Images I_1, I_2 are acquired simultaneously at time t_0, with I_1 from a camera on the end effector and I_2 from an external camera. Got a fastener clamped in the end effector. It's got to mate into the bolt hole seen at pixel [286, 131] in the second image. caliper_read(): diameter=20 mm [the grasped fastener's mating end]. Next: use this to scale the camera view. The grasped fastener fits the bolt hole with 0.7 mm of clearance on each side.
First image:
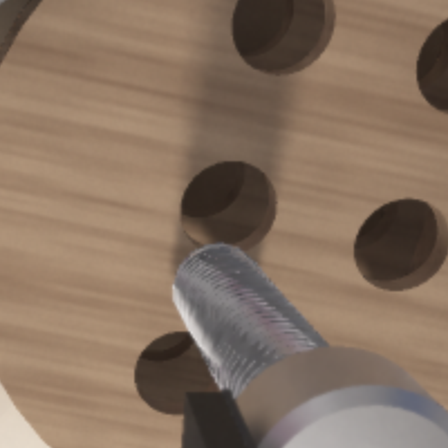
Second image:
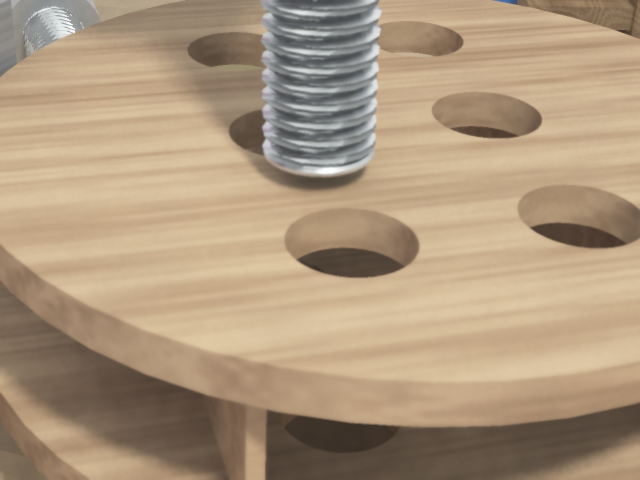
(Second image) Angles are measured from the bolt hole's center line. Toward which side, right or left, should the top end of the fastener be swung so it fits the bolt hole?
right

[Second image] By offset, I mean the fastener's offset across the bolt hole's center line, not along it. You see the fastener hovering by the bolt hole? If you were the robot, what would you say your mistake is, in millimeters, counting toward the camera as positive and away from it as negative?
+16 mm

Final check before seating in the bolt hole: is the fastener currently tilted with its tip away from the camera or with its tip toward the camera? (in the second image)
It is tilted with its tip 2° toward the camera.

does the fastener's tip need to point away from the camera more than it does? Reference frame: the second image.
yes

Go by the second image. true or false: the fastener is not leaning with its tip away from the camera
true

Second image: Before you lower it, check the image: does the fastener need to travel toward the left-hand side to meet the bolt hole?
Yes
